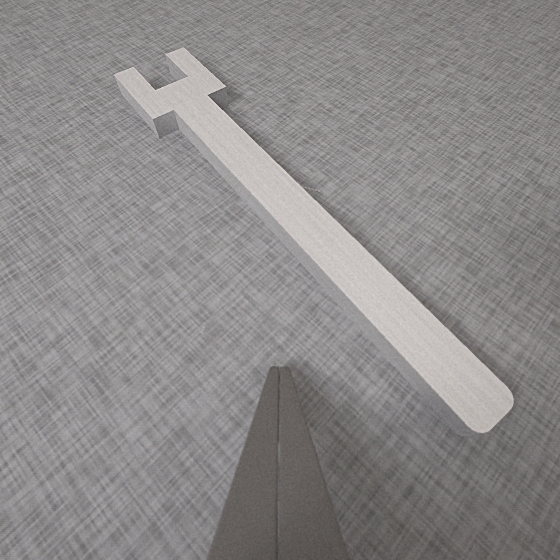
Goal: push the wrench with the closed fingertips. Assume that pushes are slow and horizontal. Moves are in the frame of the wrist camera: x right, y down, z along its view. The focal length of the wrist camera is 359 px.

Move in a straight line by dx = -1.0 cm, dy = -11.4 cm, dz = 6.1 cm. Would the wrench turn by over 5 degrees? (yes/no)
no

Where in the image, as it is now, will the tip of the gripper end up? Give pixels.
(260, 133)

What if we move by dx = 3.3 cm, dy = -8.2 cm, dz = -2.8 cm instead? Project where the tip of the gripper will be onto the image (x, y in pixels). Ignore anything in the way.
(392, 118)

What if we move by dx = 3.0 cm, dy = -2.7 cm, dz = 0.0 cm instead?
(359, 298)
